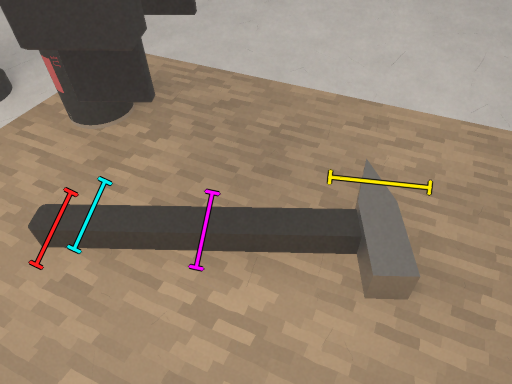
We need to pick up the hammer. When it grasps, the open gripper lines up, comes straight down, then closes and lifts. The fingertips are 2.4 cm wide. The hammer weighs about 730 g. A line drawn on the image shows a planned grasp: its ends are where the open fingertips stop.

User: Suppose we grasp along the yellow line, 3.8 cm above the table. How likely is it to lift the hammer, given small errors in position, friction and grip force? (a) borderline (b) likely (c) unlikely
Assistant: c
